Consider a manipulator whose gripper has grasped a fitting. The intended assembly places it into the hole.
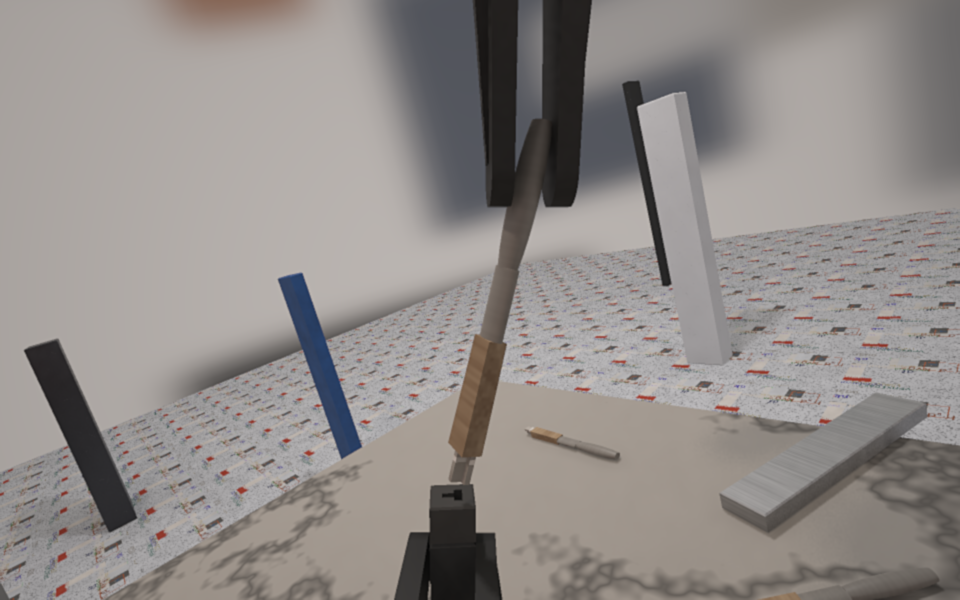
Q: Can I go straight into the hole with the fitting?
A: Not yet. Swing the fitting's back end 13° to the left, pivoting on its tip. Roll it 26° clockwise, as seen from its back end. Shift the fitting 1.1 mm to the left and 3.3 mm further from the camera. Then guide it straight in.

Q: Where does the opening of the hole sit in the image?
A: (452, 495)

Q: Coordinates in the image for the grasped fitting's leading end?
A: (457, 480)

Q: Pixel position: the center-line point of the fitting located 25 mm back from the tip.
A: (484, 366)

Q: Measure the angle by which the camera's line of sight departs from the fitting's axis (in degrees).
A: 63°

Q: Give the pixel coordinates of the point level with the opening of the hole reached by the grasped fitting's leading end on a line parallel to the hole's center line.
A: (457, 503)
